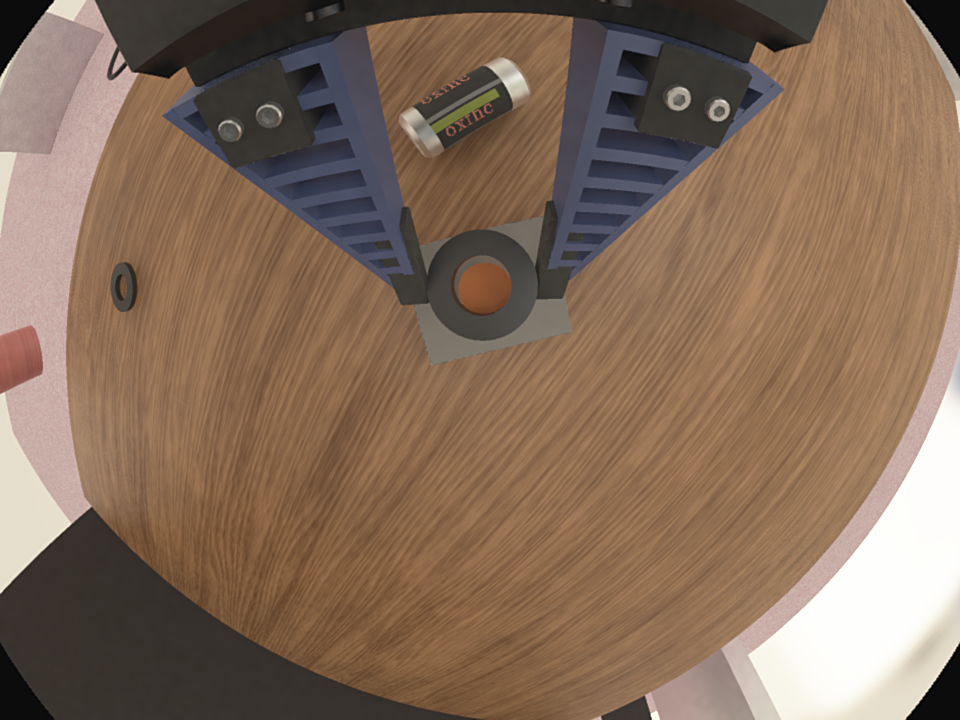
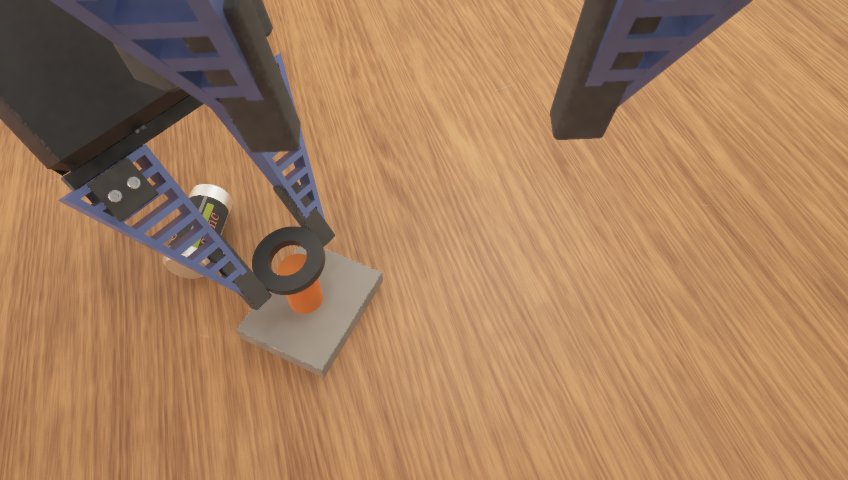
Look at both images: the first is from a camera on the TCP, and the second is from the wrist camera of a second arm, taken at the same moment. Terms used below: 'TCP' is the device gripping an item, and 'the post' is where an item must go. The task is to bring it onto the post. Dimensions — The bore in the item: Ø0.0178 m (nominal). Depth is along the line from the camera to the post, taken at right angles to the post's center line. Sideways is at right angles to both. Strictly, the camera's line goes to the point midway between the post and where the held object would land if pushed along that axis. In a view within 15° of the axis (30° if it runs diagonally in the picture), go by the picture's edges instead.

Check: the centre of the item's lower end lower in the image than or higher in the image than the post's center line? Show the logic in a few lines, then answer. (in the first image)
Leading end at [483, 284], post at [485, 289]
Gap along the axis ≈ 4.6 mm
Pushed straight on, it lands at [483, 283]
Its miss has a component of 5.9 px toward the top of the picture
Scale that way ≈ 3.15 px/mm
Offset = 5.9 / 3.15 = 1.9 mm
So: Higher
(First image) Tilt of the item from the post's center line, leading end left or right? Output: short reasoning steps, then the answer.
Leading end at [483, 284]
10 mm back along its center line: [477, 286]
If it were straight, that would be at [483, 286]
The difference has a component of 5.9 px left
At about 3.66 px/mm, that's 5.9 / 3.66 = 1.6 mm
Its back end leans asin(1.6 / 10) = 9° that way, so its leading end points right
So: Right
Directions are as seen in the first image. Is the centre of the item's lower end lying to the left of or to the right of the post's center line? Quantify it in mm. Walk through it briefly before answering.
Leading end at [483, 284], post at [485, 289]
Gap along the axis ≈ 4.6 mm
Pushed straight on, it lands at [483, 283]
Its miss has a component of 2.6 px left
Scale that way ≈ 3.18 px/mm
Offset = 2.6 / 3.18 = 0.8 mm
So: Left, 0.8 mm
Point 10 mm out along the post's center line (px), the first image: [486, 292]
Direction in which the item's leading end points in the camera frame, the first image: [0.16, -0.28, 0.95]
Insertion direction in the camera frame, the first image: [0.00, -0.28, 0.96]
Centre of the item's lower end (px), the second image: [290, 262]
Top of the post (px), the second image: [296, 268]
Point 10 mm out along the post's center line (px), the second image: [292, 256]
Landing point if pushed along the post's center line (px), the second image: [292, 267]
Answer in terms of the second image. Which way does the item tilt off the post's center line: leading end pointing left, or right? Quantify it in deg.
Right, 8°
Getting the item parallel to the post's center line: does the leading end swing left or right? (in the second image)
Left
